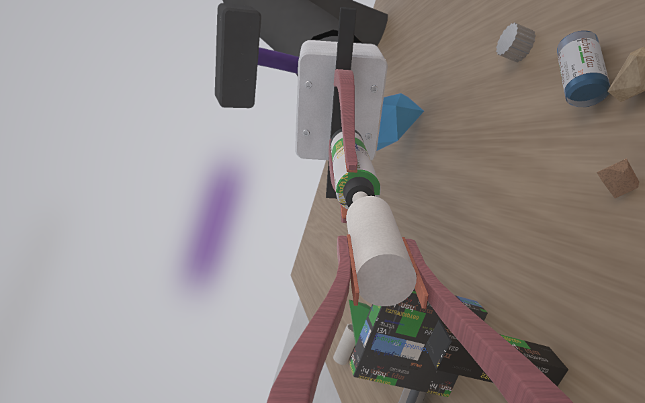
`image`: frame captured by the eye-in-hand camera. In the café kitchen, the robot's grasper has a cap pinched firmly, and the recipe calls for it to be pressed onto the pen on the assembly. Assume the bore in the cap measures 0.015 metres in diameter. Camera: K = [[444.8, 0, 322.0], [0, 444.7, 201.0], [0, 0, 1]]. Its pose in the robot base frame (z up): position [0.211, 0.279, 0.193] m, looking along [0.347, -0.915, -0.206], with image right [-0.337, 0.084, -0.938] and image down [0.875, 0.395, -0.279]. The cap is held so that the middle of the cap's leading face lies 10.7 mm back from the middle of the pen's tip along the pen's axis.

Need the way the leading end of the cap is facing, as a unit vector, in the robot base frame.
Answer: [0.00, -1.00, -0.08]
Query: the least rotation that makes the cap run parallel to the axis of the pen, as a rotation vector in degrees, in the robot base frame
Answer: [0, 0, 0]
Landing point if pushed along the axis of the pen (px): (366, 206)
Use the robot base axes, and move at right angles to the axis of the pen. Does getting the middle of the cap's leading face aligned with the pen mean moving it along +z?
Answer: Yes
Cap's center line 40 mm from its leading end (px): (383, 269)
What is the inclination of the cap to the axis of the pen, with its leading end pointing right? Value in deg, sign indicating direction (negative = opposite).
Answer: 0
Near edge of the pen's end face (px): (360, 200)
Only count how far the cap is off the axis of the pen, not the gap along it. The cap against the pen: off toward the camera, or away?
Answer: away
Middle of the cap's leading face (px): (369, 216)
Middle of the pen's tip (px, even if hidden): (361, 204)
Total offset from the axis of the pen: 2.1 mm
